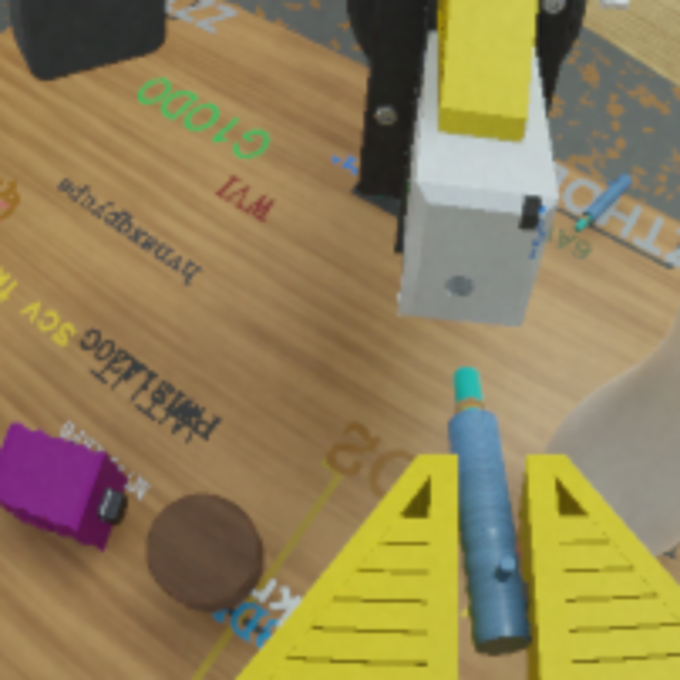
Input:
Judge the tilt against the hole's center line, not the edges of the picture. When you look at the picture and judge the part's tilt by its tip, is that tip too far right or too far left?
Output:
The tip is too far left.

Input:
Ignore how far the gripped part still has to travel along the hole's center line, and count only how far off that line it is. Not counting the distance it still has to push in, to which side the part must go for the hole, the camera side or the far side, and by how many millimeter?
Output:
To the camera side, 2 mm.

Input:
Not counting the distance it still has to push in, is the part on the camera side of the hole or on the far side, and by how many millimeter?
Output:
On the far side, 2 mm.

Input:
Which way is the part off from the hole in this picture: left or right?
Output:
right
